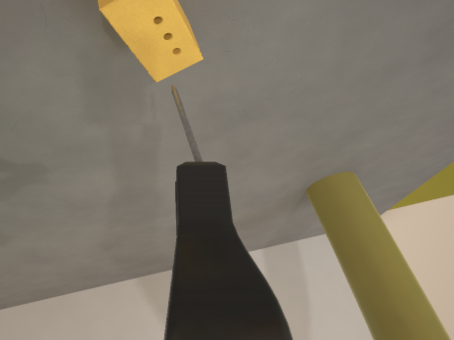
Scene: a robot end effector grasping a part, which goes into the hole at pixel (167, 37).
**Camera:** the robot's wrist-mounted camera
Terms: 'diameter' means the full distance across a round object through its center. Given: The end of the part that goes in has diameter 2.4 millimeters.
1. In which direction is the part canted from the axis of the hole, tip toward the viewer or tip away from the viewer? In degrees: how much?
away, 6°
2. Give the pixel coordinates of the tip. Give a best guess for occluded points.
[172, 84]
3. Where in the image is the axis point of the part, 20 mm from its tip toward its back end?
[185, 122]
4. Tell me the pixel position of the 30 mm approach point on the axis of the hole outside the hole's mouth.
[184, 89]
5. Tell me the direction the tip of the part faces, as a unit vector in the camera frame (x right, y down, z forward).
[-0.19, -0.76, 0.62]
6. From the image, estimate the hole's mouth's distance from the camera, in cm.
14.6 cm
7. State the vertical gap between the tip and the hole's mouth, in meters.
0.0270 m
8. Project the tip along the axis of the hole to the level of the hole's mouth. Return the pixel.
[158, 38]
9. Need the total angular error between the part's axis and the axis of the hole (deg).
6°
